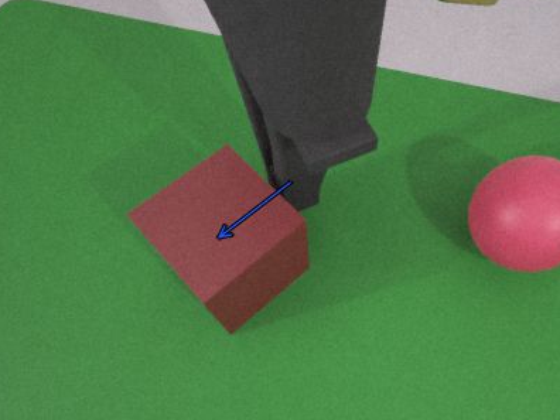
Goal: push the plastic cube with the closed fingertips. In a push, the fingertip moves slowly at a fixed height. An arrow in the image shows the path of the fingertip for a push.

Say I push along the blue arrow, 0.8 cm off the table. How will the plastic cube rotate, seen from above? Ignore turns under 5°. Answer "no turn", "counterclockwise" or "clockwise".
counterclockwise

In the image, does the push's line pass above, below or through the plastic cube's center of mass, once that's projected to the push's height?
Above it

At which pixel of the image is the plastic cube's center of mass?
(229, 244)

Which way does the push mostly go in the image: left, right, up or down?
left

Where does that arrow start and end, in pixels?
From (290, 182) to (219, 237)
